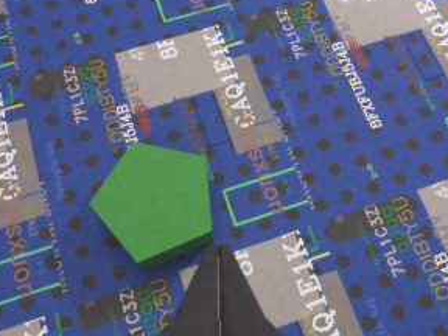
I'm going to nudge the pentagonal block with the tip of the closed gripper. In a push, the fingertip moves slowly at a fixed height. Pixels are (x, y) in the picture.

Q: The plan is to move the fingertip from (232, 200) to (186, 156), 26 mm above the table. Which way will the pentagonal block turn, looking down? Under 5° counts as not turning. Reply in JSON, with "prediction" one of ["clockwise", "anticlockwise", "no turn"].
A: {"prediction": "anticlockwise"}
